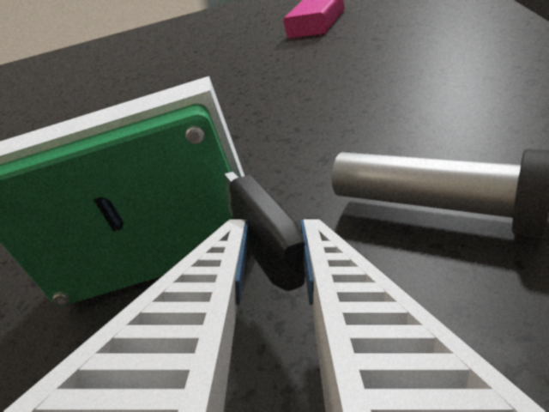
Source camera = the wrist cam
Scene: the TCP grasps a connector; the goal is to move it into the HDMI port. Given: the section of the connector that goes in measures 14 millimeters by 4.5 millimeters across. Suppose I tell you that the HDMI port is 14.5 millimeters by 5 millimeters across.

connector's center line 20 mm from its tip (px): (257, 221)
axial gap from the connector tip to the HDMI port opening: 4.1 mm

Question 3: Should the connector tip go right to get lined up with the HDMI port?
no
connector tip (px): (232, 190)

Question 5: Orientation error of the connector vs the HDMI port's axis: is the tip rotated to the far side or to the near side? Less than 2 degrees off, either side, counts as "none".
far side
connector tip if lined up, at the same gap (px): (108, 221)

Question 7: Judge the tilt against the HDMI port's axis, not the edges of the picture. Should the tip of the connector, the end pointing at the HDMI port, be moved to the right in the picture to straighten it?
Yes

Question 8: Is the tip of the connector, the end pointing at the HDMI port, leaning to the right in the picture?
No
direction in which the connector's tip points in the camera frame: [-0.44, -0.47, 0.76]
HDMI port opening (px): (110, 213)

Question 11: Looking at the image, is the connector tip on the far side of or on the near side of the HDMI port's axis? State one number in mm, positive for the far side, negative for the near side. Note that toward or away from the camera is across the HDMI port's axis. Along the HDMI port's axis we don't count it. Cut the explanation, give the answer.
-15.4

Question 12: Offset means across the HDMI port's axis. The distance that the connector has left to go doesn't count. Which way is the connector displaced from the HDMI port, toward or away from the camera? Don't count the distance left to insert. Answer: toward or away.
toward

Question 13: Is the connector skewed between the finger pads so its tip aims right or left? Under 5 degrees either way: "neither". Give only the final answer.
left

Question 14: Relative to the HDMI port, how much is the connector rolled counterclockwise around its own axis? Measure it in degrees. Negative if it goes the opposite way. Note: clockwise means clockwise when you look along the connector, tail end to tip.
-14

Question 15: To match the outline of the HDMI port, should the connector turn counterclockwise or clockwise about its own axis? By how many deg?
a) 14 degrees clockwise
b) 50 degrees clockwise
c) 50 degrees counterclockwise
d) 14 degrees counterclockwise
d
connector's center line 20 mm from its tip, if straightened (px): (238, 227)
